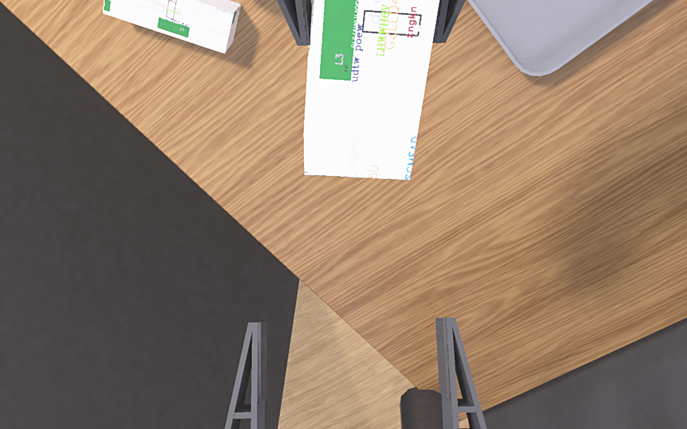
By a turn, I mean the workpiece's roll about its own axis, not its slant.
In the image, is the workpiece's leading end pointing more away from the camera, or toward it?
Away
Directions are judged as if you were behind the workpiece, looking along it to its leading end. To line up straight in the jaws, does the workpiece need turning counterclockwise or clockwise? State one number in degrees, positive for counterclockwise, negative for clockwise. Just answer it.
-5
